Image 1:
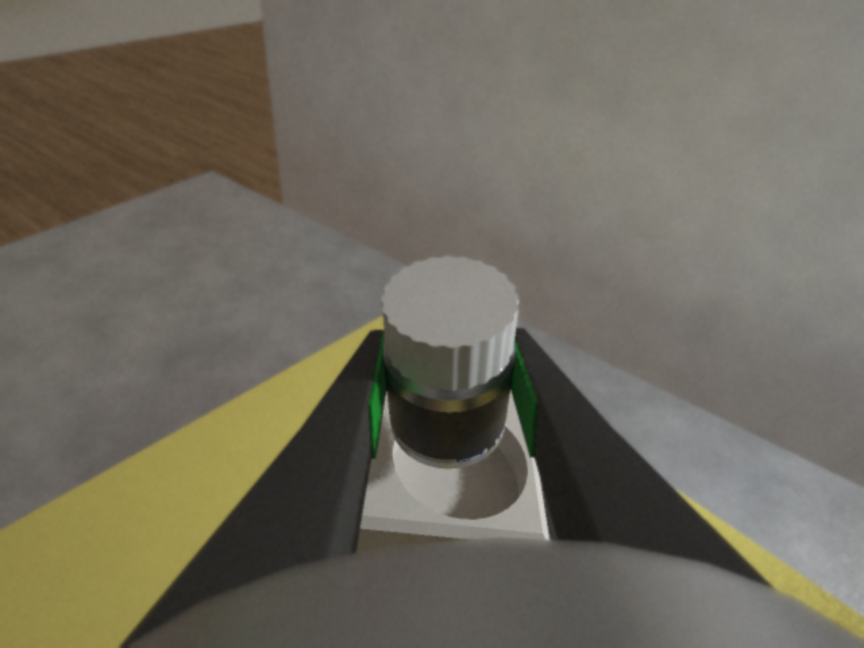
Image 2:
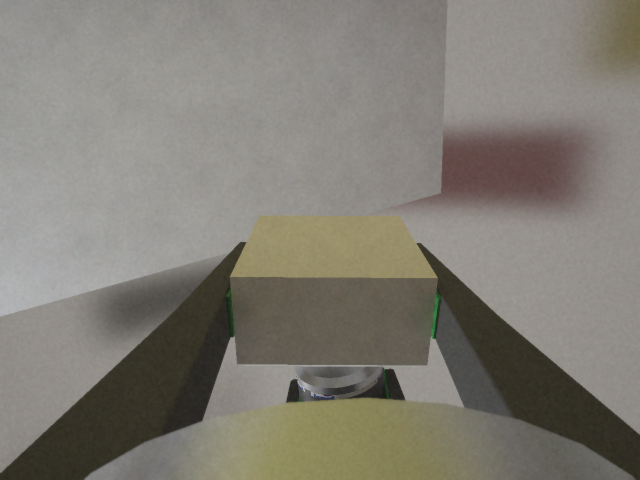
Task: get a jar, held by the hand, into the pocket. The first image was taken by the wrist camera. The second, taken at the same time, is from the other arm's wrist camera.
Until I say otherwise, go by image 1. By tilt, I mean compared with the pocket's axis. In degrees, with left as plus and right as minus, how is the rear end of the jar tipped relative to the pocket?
+7.7°

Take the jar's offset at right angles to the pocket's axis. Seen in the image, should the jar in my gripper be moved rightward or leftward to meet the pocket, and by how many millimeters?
Rightward, 5.5 mm

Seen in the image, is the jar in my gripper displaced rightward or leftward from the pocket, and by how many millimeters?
Leftward, 5.5 mm

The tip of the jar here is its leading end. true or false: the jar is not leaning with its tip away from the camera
false

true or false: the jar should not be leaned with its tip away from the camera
true

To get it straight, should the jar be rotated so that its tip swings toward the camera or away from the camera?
Toward the camera
